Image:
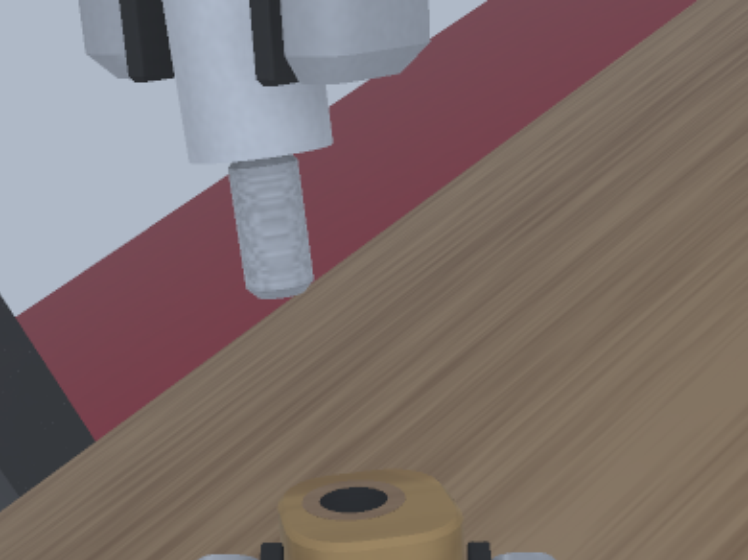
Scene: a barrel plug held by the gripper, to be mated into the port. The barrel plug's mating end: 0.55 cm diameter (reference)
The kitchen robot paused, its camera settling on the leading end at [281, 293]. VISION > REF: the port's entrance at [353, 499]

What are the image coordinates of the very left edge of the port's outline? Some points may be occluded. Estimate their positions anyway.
[319, 502]

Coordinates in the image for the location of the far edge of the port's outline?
[352, 487]

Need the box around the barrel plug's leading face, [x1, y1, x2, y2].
[257, 288, 304, 299]

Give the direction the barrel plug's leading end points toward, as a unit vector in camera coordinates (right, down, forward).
[0.12, 0.92, 0.38]

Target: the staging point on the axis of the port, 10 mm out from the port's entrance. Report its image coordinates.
[346, 390]

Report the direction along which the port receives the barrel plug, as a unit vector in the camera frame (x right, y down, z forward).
[0.06, 0.90, 0.43]

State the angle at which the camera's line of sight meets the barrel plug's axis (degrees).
79.9 deg

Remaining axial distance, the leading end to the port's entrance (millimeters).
19.0 mm

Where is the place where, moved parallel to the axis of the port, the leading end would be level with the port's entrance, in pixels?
[299, 510]

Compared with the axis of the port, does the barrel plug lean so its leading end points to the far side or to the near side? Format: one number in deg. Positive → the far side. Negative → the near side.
-3.4

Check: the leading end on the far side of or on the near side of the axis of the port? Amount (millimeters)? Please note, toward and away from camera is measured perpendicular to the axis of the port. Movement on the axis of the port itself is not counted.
Near side, 1.4 mm

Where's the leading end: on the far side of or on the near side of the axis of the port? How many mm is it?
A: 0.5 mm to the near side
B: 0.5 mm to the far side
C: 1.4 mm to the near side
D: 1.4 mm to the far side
C

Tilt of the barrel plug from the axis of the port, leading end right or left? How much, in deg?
Right, 3.5 deg

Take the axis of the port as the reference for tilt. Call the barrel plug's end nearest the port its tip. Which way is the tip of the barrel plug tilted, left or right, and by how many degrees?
Right, 3.5 degrees
